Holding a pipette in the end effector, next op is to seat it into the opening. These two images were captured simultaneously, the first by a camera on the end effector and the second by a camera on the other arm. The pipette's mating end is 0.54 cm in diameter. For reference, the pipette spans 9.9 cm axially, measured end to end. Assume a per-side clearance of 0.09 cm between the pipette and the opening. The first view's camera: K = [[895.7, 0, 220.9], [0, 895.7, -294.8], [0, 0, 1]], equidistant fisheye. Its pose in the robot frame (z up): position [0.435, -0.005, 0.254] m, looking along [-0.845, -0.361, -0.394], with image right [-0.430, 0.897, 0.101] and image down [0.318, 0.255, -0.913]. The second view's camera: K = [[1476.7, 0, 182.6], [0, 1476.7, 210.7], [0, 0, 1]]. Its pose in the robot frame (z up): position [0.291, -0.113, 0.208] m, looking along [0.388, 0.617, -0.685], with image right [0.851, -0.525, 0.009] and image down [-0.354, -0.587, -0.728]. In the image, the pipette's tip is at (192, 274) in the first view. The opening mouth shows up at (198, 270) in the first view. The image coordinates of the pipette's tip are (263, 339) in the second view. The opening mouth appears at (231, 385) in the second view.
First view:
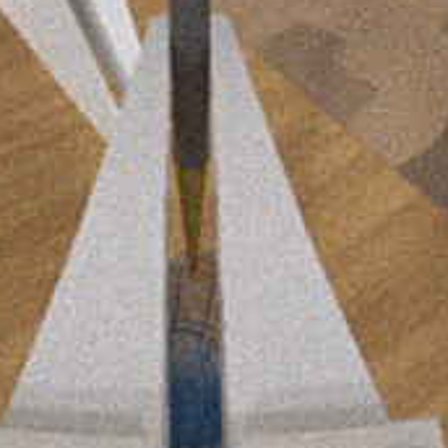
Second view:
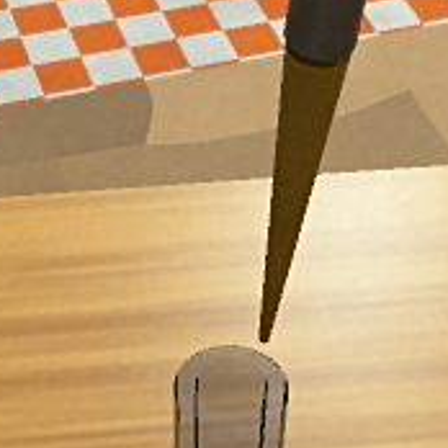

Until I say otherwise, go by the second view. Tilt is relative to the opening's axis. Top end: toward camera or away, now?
toward

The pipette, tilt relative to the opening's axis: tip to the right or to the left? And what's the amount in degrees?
left, 4°

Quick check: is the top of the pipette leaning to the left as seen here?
No.

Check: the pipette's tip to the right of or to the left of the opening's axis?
right

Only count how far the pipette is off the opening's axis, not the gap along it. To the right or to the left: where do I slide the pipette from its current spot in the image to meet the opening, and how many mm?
To the left, 3 mm

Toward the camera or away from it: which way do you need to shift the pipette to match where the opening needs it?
Toward

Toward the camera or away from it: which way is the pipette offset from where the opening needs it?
Away

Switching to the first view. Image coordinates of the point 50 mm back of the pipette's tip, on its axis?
(190, 109)

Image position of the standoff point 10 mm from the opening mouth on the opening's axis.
(203, 244)

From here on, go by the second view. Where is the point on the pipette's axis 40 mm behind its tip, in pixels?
(323, 20)

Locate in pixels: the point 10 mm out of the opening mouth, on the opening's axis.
(234, 317)

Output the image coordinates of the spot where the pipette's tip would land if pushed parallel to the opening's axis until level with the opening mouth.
(261, 368)

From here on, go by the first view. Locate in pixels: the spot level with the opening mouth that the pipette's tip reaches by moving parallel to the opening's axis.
(191, 285)

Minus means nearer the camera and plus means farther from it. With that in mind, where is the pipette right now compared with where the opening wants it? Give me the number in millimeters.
-4 mm
